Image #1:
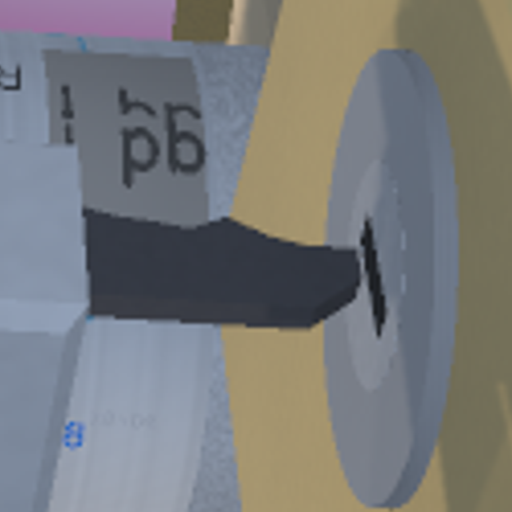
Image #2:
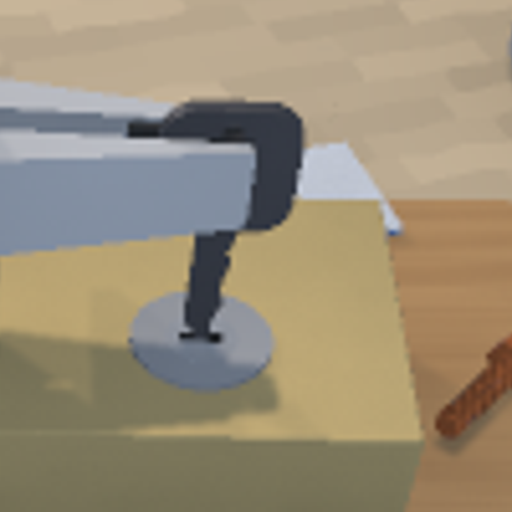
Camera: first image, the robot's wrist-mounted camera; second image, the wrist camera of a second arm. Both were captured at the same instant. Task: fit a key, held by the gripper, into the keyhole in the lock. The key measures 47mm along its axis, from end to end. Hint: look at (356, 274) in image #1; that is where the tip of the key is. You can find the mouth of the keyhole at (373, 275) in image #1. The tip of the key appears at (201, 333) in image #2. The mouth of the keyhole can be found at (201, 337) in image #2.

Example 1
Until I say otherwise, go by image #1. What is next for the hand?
It's lined up and straight, so slide it straight in.
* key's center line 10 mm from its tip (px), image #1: (183, 262)
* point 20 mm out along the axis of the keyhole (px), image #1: (26, 255)
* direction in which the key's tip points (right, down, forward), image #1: [1.00, 0.07, 0.05]
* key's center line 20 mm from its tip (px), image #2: (215, 243)
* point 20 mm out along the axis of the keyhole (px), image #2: (214, 247)
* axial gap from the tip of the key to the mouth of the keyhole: 1.1 mm
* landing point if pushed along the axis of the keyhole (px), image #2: (200, 337)
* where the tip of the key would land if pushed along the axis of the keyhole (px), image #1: (374, 275)
